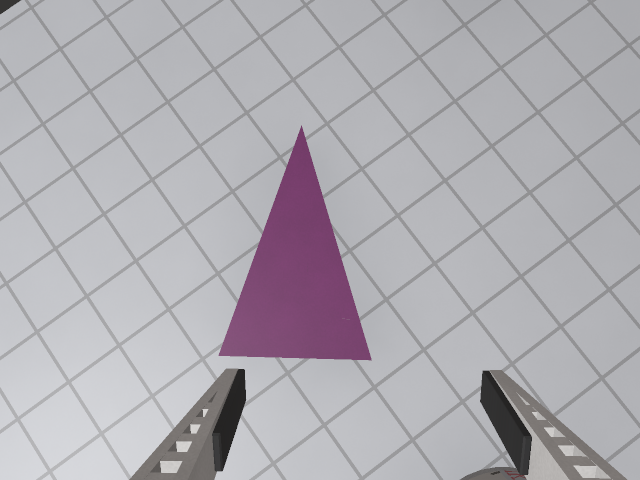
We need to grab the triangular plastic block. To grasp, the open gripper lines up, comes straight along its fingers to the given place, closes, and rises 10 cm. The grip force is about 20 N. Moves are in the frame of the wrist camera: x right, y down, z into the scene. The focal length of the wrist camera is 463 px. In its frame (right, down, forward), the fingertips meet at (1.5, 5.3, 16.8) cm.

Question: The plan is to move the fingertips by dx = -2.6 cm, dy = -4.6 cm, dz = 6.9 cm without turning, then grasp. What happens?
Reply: It's held firmly, and lifts cleanly.

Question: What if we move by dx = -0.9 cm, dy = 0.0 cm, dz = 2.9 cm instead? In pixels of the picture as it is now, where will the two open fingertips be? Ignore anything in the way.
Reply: (235, 363) and (435, 364)

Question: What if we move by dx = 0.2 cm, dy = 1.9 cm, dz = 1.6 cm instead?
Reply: (256, 418) and (470, 419)

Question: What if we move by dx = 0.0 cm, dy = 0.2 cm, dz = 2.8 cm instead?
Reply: (256, 367) and (457, 368)

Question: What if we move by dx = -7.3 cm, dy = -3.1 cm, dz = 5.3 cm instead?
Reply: (111, 285) and (287, 285)

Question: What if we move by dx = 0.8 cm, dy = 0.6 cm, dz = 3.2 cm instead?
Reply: (276, 376) and (474, 377)

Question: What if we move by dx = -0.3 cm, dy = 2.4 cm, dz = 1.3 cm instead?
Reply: (242, 435) and (460, 437)

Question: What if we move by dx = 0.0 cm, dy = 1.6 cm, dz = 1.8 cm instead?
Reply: (252, 410) and (465, 412)

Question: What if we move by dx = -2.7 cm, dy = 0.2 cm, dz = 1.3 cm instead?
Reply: (182, 379) and (399, 380)
